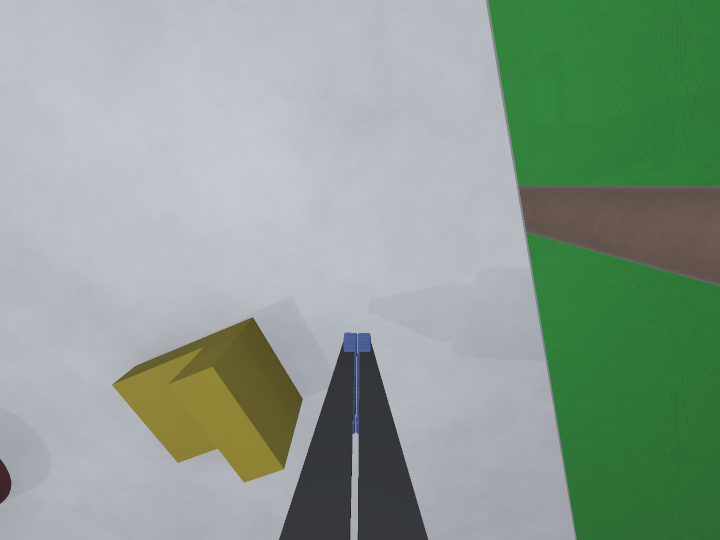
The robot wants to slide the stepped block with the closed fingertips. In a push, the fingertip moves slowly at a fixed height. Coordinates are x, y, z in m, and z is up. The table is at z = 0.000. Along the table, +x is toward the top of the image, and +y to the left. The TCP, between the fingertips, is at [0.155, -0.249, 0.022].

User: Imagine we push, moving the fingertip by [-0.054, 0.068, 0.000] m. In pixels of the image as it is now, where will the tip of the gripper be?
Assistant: [227, 429]

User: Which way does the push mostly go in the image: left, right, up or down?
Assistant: left

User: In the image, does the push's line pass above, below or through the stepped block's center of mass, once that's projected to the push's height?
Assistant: Below it

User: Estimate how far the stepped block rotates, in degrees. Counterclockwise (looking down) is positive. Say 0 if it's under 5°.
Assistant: -42

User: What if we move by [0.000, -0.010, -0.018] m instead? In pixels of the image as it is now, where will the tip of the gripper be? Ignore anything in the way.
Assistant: [376, 321]

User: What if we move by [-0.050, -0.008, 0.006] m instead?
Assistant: [374, 432]
